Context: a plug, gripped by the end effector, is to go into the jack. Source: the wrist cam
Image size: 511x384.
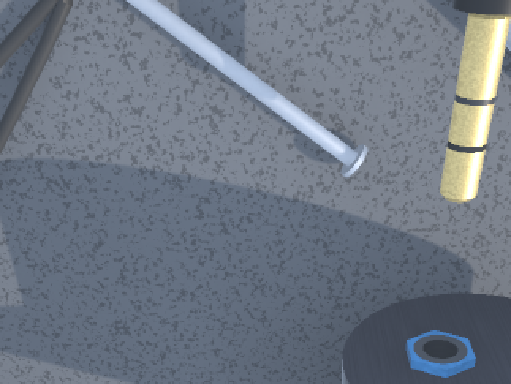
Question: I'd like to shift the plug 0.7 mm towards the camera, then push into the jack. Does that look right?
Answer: No. Tilt the plug's rear end 3° left, pivoting on its tip. Then make that move, and slide it straight in.
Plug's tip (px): (457, 197)
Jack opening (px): (440, 349)
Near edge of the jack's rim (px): (439, 358)
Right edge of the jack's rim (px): (458, 350)
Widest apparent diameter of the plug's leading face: 26 px
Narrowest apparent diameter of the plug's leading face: 9 px
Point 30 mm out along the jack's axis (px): (458, 207)
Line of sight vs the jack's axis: 57°
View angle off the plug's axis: 69°
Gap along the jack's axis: 31.5 mm
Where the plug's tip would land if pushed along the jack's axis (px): (438, 347)
